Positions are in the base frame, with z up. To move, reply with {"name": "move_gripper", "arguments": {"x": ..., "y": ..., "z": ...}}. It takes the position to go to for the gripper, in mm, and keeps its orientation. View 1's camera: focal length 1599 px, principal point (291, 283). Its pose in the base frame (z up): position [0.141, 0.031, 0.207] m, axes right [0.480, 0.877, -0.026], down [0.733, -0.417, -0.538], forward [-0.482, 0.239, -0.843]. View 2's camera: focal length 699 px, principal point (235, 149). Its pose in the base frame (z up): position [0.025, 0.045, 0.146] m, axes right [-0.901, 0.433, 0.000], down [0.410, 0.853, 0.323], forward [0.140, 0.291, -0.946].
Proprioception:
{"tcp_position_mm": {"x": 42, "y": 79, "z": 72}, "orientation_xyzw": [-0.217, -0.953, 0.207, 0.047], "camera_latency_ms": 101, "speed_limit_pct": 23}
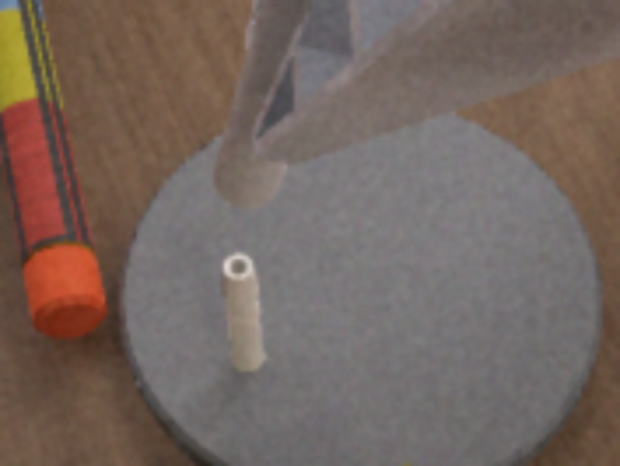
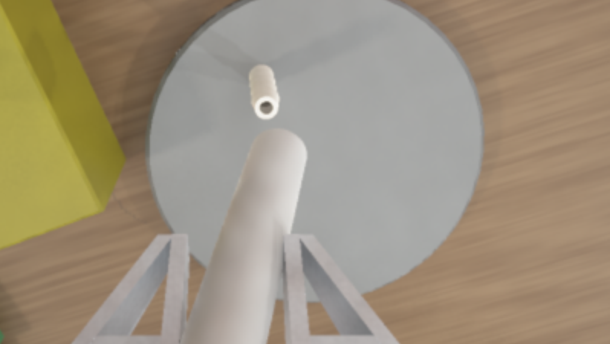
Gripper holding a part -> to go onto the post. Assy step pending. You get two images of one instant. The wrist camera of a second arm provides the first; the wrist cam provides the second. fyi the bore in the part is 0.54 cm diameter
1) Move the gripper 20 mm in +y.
{"name": "move_gripper", "arguments": {"x": 42, "y": 99, "z": 72}}
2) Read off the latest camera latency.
101 ms
